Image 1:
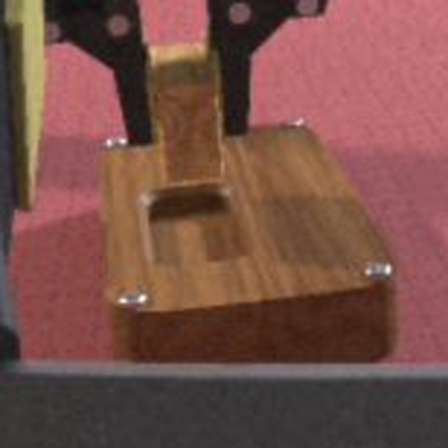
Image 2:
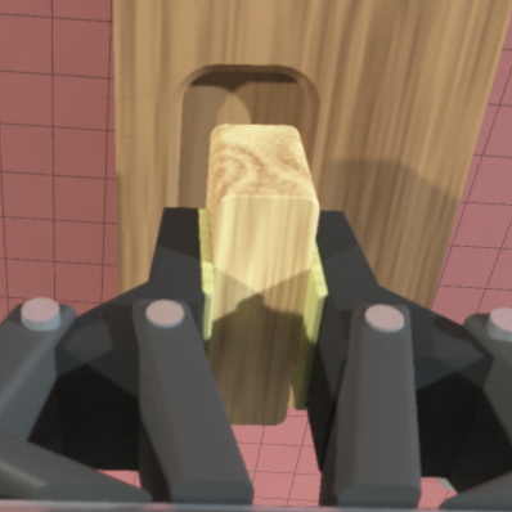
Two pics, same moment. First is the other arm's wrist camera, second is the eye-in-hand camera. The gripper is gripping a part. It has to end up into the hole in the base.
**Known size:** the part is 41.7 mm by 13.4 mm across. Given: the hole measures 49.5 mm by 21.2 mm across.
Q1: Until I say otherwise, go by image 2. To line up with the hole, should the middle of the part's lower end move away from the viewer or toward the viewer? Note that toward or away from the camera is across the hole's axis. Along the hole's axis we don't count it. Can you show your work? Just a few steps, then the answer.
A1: Image 2: leading end at (244, 242), hole at (236, 207)
Image 1: leading end at (187, 152), hole at (193, 221)
Let g be the gap along the axis, d the offset away from image 2's camera, and s the offset to the right in image 2
s ≈ 0.6 mm
In image 2 it looks 5.8 mm out along the axis: 0.51 g + 0.86 d = 5.8
In image 1 it looks 16.2 mm out along the axis: 0.94 g - 0.34 d + 0.08 s = 16.2
Solving: g = 16.2 mm, d = -2.8 mm
Final answer: Away
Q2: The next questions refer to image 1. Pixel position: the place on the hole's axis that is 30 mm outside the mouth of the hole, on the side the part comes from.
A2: (182, 99)
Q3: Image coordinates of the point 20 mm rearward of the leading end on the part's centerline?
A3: (179, 69)
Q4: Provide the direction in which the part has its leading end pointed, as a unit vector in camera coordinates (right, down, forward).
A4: [0.10, 0.97, 0.22]
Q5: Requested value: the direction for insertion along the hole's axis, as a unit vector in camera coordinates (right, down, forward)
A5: [0.10, 0.97, 0.22]
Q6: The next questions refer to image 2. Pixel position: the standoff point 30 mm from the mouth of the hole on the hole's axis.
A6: (249, 307)
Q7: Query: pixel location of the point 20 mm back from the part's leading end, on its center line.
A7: (254, 317)
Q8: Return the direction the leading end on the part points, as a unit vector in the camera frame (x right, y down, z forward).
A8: [0.02, -0.61, 0.79]
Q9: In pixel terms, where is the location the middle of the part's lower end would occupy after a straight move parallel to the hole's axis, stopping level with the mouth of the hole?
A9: (238, 193)
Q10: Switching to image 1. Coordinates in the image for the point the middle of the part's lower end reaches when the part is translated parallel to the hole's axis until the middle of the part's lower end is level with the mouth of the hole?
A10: (193, 216)
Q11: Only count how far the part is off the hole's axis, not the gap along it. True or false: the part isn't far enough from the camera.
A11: False
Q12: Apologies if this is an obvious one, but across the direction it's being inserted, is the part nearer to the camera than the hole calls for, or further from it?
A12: further
